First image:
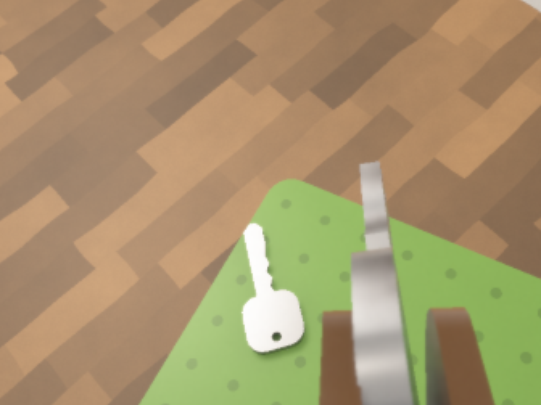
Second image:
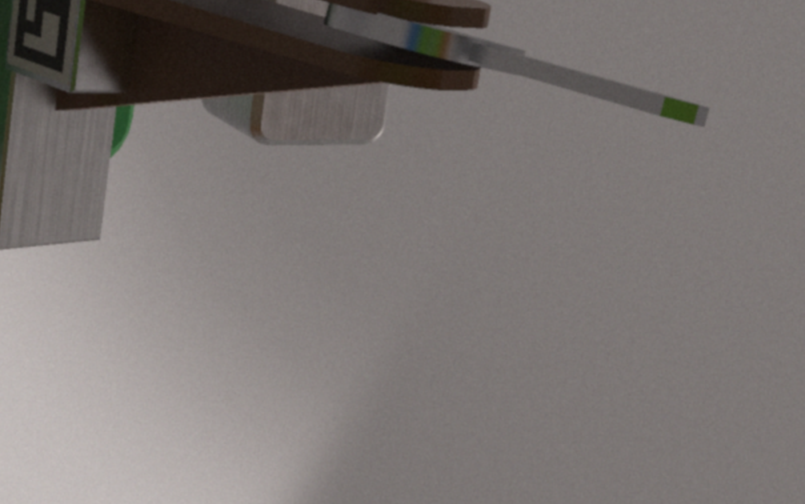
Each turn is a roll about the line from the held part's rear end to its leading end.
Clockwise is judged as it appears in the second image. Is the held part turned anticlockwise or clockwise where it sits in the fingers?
clockwise
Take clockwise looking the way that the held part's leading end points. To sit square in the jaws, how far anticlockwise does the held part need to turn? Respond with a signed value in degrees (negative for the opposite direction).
-7
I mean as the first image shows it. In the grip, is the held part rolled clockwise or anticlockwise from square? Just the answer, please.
anticlockwise
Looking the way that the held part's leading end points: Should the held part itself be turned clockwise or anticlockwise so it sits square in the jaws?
clockwise
